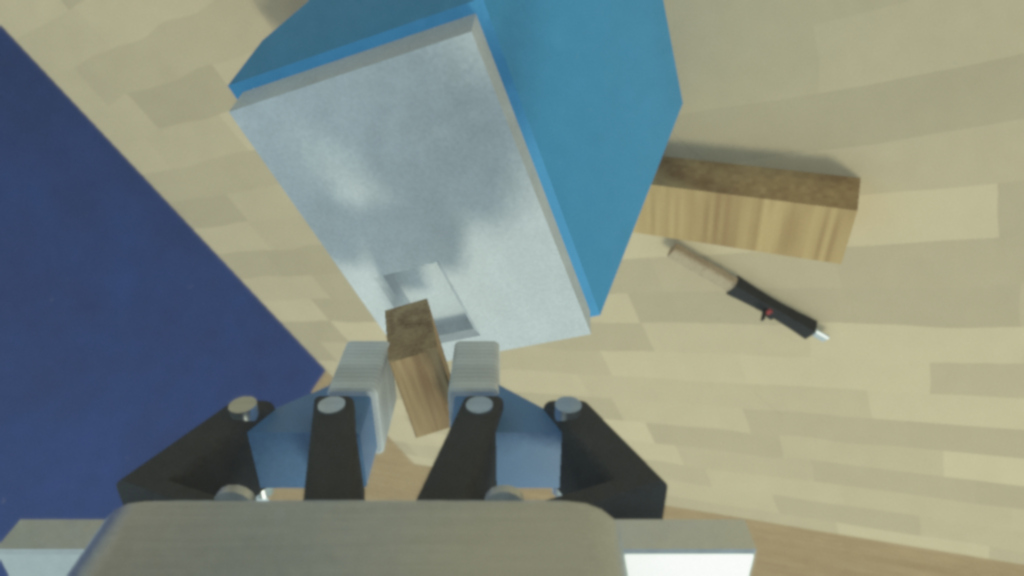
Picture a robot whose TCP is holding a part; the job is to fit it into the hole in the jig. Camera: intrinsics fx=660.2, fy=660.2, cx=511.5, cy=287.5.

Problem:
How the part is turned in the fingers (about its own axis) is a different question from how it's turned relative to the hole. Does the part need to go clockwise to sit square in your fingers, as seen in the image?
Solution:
Yes
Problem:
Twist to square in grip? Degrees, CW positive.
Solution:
+13°
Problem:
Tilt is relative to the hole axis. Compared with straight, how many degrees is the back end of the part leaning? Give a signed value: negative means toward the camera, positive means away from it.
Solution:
-23°
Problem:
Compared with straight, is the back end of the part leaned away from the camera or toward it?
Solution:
Toward the camera
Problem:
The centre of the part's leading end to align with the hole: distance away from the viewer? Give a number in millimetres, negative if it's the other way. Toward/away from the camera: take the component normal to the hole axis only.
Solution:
+0.3
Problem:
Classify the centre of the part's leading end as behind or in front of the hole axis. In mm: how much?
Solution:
0.3 mm in front
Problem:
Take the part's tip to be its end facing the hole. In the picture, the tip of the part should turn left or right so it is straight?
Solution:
right
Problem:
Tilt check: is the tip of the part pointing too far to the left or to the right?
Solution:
left
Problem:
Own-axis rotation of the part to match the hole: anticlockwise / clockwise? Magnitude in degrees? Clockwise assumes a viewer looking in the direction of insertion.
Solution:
8° anticlockwise
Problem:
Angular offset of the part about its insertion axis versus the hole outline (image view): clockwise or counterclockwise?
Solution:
clockwise
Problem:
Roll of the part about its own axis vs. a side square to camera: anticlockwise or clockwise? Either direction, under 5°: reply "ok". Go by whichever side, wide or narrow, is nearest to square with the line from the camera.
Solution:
Anticlockwise
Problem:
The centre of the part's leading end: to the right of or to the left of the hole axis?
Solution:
Left
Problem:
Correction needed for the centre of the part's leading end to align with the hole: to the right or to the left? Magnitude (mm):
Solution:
1.1 mm right
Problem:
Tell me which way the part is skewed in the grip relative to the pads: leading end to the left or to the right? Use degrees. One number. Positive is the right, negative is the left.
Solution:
-12
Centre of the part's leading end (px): [417, 339]
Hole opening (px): [429, 307]
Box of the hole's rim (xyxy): [381, 267, 473, 342]
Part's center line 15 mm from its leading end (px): [423, 372]
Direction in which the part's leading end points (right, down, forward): [-0.20, -0.39, 0.90]
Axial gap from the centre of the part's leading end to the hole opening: 11.0 mm
